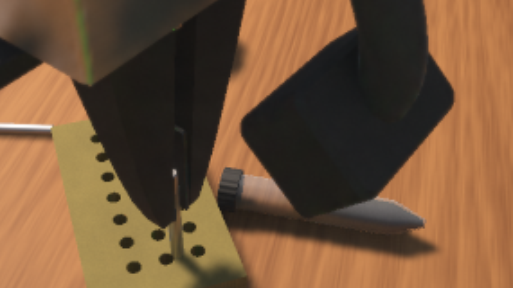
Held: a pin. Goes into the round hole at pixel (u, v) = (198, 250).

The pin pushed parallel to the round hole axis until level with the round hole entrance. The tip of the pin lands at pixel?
(177, 253)
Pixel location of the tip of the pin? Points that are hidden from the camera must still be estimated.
(177, 253)
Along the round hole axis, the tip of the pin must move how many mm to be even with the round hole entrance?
0.2 mm
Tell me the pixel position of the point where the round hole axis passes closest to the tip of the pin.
(198, 250)
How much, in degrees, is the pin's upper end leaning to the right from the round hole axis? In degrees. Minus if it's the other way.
-1
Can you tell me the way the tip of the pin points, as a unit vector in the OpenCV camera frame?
[-0.02, 0.73, 0.68]
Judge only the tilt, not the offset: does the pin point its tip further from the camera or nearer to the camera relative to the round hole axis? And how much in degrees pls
Nearer, 2 degrees
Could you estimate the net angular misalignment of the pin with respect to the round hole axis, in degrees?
2 degrees
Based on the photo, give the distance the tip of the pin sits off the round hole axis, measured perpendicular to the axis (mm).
7.2 mm
